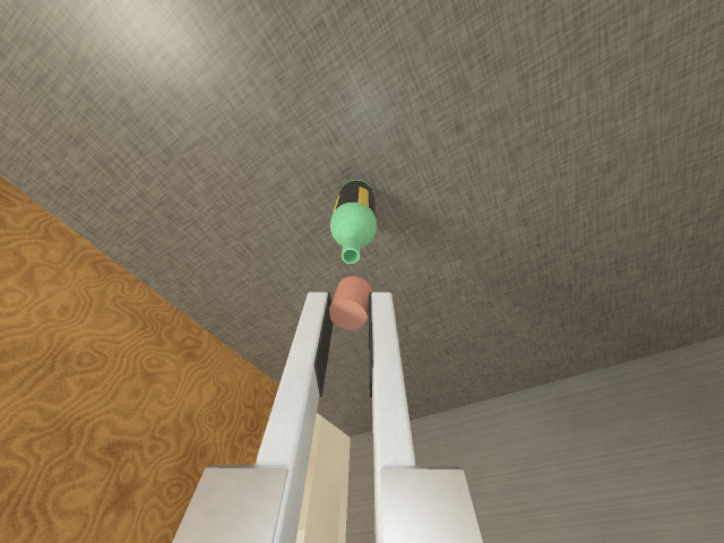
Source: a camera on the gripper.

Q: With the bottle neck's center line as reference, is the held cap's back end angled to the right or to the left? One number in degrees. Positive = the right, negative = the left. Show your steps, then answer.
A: Leading end at (354, 290)
10 mm back along its center line: (351, 302)
If it were straight, that would be at (354, 302)
The difference has a component of 2.9 px to the left
At about 1.97 px/mm, that's 2.9 / 1.97 = 1.5 mm
Its back end leans asin(1.5 / 10) = 9° that way, so its leading end points to the right
Final answer: -9
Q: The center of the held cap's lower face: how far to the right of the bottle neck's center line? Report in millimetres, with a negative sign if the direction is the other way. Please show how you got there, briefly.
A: Leading end at (354, 290), bottle neck at (350, 256)
Gap along the axis ≈ 39.8 mm
Pushed straight on, it lands at (357, 254)
Its miss has a component of 6.3 px to the right
Scale that way ≈ 1.48 px/mm
Offset = 6.3 / 1.48 = 4.3 mm
Final answer: 4.3
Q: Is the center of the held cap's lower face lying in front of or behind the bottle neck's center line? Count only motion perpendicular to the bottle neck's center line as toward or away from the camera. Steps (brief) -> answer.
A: Leading end at (354, 290), bottle neck at (350, 256)
Gap along the axis ≈ 39.8 mm
Pushed straight on, it lands at (357, 254)
Its miss has a component of 2.6 px toward the viewer
Scale that way ≈ 1.29 px/mm
Offset = 2.6 / 1.29 = 2.0 mm
Final answer: In front
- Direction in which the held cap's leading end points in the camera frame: [0.15, -0.55, 0.82]
